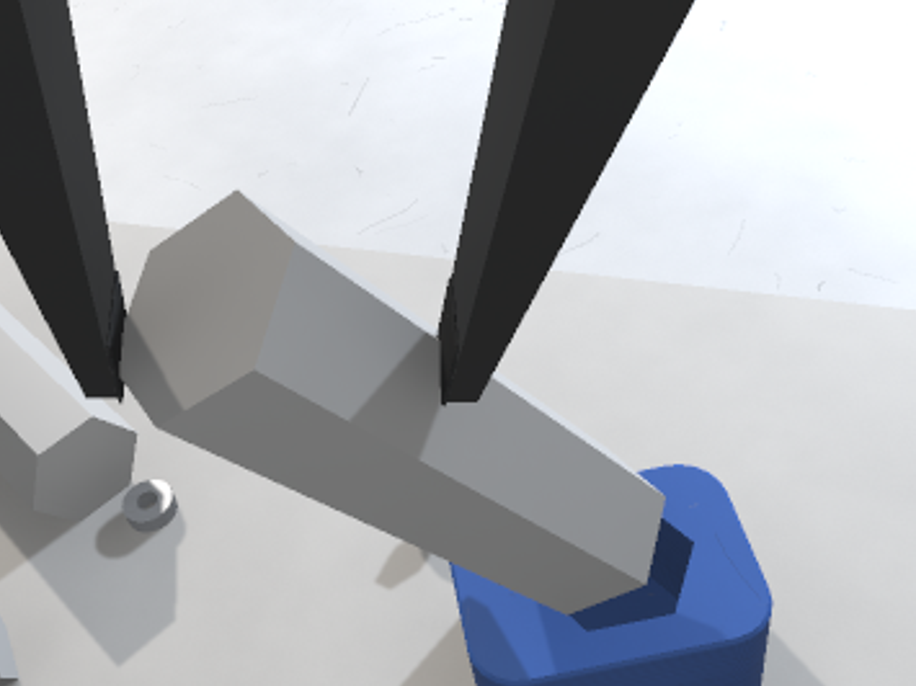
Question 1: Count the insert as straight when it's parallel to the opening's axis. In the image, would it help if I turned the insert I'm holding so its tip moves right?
No
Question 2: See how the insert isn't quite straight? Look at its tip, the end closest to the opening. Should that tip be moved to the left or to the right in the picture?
Left
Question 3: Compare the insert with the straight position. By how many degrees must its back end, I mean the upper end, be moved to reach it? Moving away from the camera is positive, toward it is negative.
+16°
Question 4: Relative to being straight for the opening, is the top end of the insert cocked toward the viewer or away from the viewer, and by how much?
Toward the viewer, 16°
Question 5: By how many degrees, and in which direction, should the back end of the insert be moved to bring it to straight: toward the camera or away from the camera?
16°, away from the camera
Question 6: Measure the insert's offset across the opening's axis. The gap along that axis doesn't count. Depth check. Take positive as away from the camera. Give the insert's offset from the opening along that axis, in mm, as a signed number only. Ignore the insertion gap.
-1.3
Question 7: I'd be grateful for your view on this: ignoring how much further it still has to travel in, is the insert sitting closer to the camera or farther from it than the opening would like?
closer
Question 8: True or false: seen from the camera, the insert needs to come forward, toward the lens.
False
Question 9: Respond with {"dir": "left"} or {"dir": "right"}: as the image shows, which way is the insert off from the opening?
{"dir": "left"}
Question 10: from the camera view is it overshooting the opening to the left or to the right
to the left
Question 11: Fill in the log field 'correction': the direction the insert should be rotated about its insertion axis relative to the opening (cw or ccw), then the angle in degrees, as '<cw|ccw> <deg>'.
ccw 4
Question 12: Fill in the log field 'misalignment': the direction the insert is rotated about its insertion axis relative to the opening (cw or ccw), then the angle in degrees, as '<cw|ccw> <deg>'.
cw 4
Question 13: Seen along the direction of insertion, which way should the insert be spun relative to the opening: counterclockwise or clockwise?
It should be spun counterclockwise.
